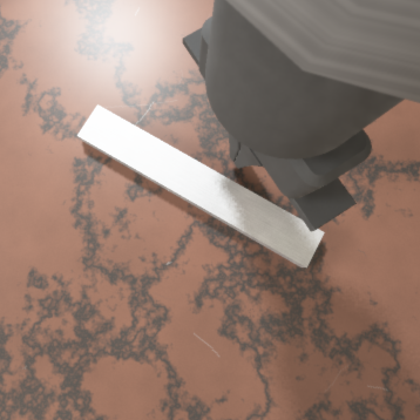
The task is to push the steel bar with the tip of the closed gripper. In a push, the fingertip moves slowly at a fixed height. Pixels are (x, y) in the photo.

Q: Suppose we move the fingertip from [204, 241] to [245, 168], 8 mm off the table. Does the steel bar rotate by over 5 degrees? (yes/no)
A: yes
